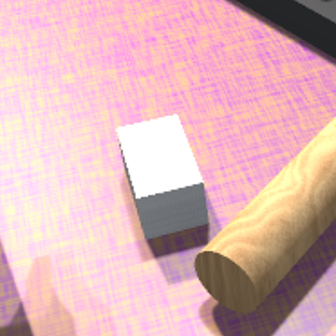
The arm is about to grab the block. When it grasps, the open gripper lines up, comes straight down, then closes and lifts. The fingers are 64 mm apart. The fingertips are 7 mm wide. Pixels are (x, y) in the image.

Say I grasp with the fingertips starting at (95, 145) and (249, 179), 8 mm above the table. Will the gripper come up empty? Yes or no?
No
